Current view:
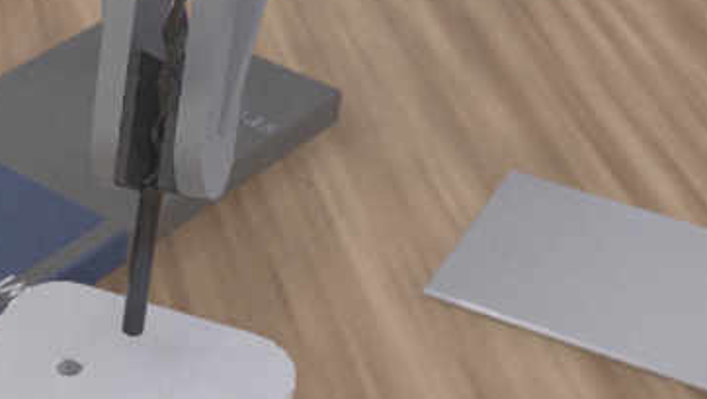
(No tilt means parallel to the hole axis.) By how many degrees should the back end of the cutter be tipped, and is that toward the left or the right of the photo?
4°, toward the left.
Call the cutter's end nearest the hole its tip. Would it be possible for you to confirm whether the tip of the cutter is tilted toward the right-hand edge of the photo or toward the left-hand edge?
It is tilted toward the left-hand edge.
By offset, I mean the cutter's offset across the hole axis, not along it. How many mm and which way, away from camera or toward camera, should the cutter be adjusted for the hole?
4 mm toward the camera.
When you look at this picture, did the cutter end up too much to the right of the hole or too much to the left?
right
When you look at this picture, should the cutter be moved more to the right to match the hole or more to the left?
left
